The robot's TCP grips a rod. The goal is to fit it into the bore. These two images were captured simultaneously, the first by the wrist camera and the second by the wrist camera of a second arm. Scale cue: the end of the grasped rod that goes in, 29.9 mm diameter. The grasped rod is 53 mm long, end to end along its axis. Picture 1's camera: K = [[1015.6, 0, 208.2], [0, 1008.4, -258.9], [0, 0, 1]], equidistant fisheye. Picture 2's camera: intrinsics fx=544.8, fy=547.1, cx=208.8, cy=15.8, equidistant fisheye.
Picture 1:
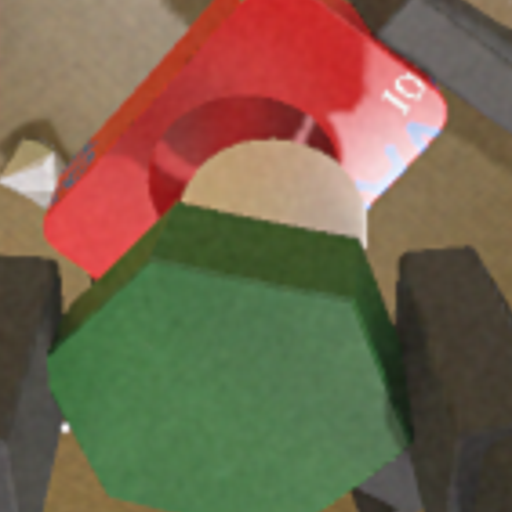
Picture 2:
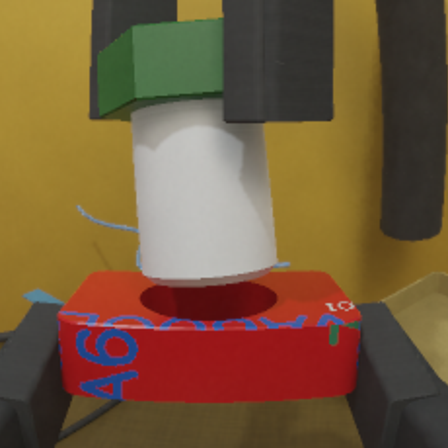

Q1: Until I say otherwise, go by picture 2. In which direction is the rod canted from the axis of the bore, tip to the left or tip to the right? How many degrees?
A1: 5 degrees right
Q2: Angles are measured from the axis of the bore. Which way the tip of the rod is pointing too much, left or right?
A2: It points too much to the right.
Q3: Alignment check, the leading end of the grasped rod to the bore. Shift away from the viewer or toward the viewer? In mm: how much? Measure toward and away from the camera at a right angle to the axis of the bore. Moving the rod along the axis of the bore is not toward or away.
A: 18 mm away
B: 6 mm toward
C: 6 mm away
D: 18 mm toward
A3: C
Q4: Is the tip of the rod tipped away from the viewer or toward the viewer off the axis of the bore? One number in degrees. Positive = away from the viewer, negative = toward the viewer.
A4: -8
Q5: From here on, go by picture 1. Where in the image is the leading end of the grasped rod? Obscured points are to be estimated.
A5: x=274, y=217
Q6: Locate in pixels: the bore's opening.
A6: x=244, y=181
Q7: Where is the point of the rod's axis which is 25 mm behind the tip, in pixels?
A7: x=254, y=294
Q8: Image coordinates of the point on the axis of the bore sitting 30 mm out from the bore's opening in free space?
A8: x=249, y=273
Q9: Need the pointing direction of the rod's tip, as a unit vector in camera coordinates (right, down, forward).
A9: [0.17, 0.00, 0.98]
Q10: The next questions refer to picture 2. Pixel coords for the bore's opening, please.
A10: x=208, y=297
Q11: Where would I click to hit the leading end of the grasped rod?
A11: x=210, y=276
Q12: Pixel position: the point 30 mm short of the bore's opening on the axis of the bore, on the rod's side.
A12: x=208, y=172
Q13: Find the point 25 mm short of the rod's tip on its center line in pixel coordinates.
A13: x=201, y=166
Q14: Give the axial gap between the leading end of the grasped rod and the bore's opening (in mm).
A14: 7
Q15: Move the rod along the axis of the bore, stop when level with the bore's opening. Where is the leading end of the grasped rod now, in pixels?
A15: x=210, y=305
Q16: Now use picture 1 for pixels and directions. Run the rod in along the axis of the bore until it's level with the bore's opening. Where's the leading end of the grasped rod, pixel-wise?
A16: x=272, y=198
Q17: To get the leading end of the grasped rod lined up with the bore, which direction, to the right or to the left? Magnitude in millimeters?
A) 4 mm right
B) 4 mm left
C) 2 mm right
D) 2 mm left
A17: B
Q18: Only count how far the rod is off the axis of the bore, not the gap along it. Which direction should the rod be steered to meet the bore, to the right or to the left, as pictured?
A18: It should be steered to the left.
